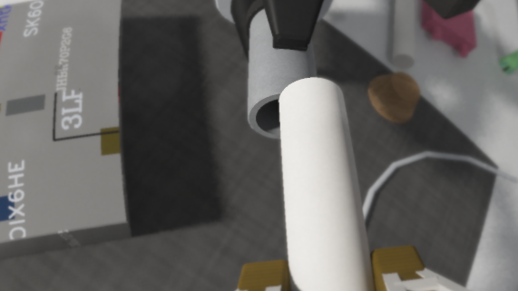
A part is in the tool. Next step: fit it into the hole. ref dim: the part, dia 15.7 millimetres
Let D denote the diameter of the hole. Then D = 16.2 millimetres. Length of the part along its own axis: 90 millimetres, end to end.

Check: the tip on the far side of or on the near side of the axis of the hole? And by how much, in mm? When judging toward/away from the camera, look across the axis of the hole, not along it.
Near side, 12.5 mm
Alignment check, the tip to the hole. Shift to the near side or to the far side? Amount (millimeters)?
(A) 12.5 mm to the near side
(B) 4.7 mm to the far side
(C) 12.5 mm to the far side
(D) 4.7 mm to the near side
C
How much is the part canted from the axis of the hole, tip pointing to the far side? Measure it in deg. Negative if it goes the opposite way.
0
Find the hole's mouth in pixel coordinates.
(284, 117)
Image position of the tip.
(311, 100)
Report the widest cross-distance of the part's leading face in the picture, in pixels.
64 px
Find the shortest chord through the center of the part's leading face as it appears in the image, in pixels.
42 px
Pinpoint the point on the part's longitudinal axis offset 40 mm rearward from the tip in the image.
(328, 256)
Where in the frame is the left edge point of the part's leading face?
(279, 103)
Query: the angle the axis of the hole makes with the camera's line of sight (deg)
50 deg
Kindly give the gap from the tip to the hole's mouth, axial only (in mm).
5.7 mm
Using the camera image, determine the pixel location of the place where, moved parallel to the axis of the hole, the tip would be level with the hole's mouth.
(309, 84)
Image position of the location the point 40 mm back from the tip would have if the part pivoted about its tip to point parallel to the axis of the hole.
(328, 256)
